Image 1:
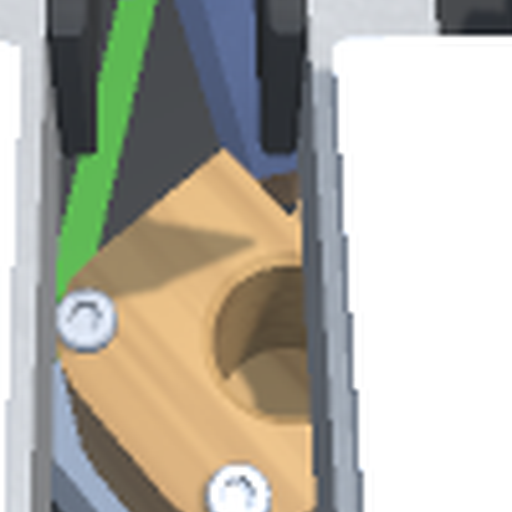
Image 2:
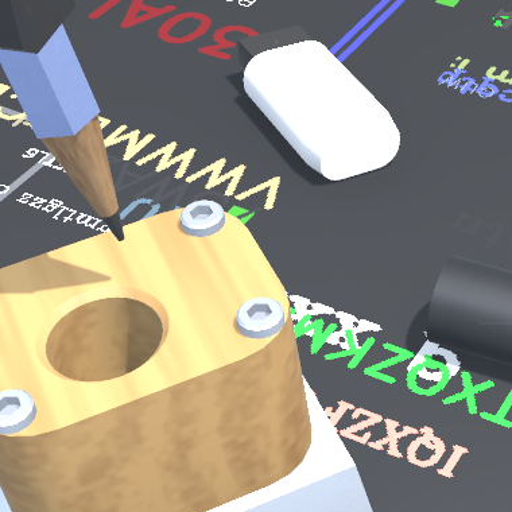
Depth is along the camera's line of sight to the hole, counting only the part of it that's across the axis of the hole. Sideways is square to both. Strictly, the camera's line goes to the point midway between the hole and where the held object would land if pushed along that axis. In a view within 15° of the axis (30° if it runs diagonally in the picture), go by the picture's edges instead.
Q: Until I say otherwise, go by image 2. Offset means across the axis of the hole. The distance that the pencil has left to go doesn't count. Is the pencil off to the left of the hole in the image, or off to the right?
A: It's off to the right.
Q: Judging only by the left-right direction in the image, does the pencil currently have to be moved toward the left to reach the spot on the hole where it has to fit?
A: Yes
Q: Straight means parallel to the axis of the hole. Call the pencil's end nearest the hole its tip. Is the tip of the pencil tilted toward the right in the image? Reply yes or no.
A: yes
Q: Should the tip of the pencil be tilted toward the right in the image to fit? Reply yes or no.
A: no
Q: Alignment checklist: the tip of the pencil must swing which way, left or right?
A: left
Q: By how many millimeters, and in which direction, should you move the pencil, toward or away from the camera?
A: 8.5 mm toward the camera
